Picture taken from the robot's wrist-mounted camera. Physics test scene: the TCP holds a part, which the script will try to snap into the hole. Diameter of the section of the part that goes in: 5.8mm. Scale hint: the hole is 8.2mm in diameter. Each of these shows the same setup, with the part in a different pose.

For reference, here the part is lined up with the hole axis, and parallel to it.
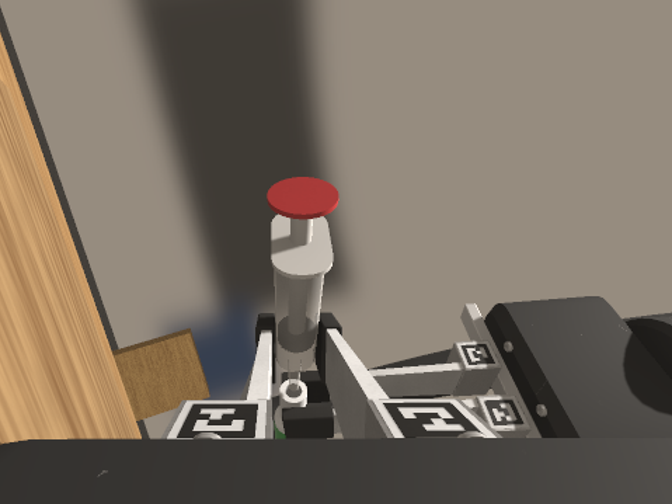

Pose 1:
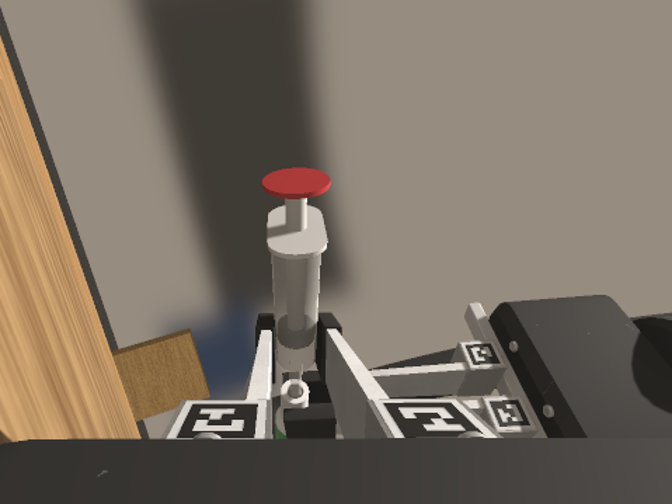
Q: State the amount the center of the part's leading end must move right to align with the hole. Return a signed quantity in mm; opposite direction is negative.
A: -0.5

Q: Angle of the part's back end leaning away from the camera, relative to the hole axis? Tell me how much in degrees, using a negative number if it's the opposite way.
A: 6.8

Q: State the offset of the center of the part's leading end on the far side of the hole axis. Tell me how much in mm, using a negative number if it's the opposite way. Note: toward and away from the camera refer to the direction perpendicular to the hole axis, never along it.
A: -1.9

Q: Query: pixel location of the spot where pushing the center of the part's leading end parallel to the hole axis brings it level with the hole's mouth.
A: (295, 394)

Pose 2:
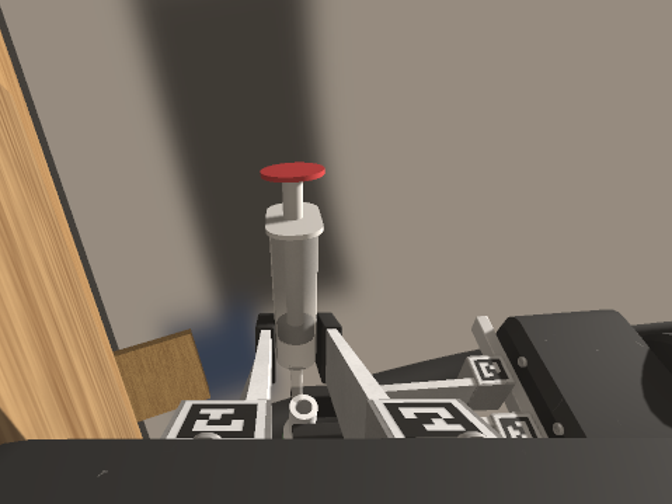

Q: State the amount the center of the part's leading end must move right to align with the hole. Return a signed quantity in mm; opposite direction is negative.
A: 3.3

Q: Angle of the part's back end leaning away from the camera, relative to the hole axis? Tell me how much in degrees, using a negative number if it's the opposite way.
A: 14.0

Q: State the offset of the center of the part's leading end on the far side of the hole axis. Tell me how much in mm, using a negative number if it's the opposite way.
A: -0.7

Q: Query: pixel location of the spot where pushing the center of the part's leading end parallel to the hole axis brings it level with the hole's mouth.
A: (296, 407)

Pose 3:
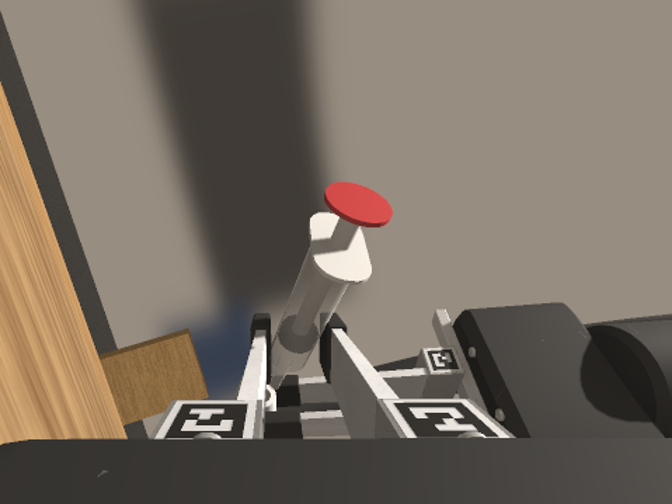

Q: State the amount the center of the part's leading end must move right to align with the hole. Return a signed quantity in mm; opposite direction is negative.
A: -5.8

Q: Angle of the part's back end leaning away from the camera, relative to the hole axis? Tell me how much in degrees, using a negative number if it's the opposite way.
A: -1.1

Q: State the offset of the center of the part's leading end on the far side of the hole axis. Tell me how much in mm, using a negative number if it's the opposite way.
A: -0.4

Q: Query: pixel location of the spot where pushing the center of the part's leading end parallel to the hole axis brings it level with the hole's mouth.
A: (274, 395)

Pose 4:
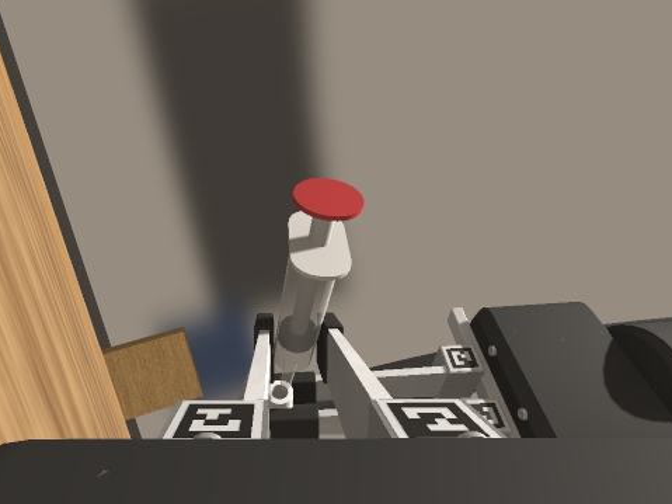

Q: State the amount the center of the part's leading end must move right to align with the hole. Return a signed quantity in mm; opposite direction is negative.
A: -2.5

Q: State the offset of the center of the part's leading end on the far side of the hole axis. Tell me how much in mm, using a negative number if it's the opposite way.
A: 0.5

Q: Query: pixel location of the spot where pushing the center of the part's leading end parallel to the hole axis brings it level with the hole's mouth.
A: (284, 391)

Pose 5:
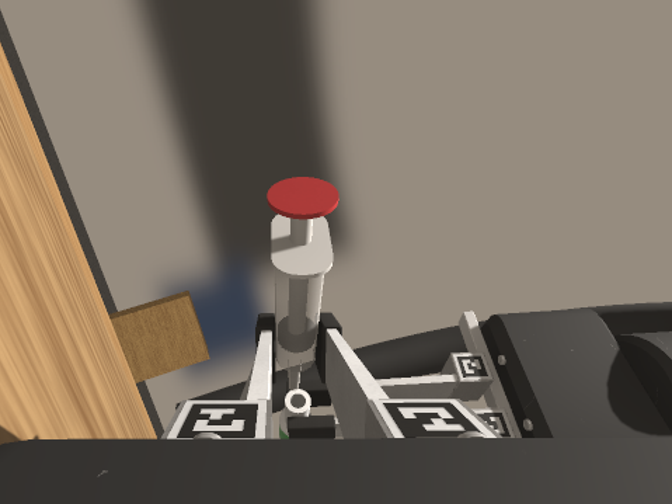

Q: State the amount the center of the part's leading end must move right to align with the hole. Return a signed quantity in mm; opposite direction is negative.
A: 2.6

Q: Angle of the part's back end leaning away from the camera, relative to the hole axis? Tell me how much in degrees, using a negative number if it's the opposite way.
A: 6.0

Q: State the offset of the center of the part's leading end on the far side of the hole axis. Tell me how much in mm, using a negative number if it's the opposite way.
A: -1.0

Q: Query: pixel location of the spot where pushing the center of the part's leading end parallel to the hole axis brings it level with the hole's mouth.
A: (292, 401)

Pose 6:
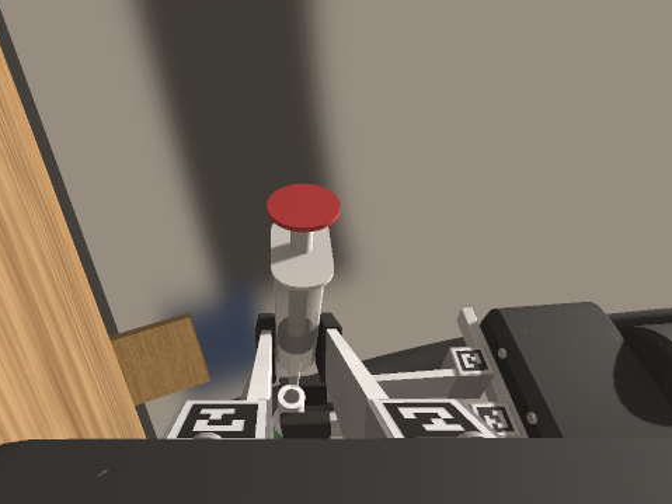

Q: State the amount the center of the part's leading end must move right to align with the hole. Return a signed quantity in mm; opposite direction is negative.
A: -0.8

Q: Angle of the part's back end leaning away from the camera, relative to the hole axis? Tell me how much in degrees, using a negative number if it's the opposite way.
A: -1.1

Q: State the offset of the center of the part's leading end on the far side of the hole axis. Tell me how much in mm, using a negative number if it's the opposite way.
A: 2.2

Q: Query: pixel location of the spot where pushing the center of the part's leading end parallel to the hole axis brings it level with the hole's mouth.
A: (293, 392)

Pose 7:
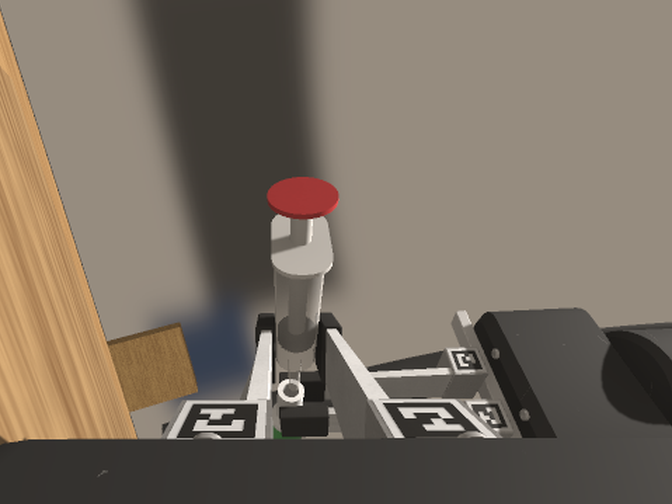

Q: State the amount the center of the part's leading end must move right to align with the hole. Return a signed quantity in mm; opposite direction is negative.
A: -1.1

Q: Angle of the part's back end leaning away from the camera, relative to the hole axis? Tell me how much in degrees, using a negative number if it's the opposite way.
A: 0.2

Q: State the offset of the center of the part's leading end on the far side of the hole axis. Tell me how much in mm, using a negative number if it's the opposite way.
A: -3.7

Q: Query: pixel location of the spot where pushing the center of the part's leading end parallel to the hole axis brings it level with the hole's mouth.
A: (292, 397)
